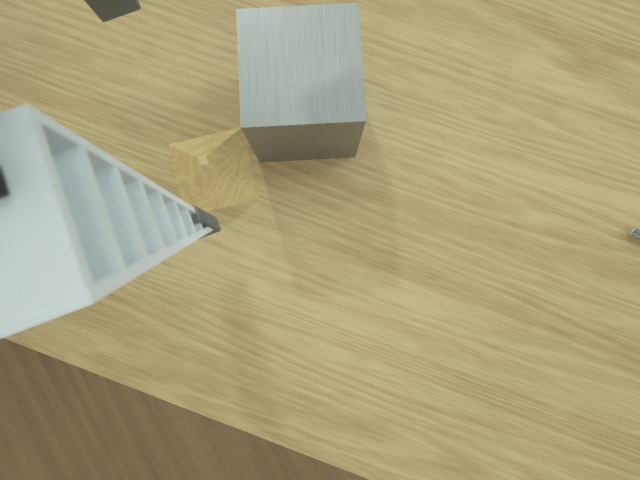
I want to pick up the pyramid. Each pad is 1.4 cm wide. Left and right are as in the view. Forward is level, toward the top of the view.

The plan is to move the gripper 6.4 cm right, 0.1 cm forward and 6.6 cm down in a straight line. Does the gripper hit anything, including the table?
Yes.
